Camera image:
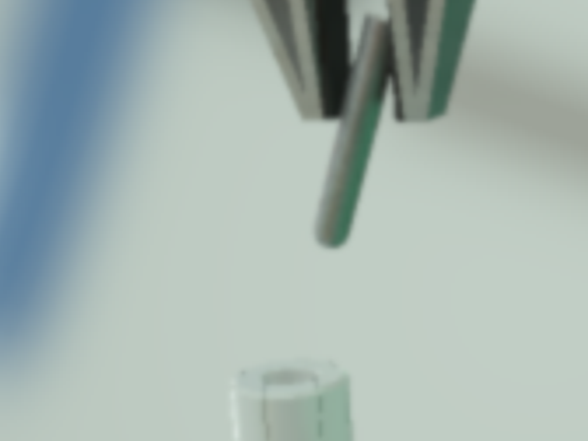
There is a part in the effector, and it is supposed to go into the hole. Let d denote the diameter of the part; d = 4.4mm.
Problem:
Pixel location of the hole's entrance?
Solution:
(289, 375)
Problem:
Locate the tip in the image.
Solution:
(327, 247)
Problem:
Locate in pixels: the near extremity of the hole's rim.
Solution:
(289, 383)
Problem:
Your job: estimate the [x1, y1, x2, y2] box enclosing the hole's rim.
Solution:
[261, 366, 317, 384]
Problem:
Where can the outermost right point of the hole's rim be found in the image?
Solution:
(317, 373)
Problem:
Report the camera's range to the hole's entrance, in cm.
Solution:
9.5 cm
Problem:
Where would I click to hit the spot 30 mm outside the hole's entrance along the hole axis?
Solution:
(261, 9)
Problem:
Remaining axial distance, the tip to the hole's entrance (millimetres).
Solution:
3.1 mm
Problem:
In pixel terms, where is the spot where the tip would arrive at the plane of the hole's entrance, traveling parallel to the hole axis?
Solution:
(328, 272)
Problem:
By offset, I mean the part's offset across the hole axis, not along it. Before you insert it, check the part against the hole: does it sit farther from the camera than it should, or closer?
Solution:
Farther
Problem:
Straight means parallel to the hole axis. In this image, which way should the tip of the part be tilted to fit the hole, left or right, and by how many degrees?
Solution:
Right, 17 degrees
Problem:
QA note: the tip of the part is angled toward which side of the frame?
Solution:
Left
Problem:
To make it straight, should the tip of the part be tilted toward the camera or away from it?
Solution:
The tip should be tilted 9° toward the camera.
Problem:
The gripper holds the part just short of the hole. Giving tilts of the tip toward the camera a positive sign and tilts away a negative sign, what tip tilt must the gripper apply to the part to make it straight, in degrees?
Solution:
+9°
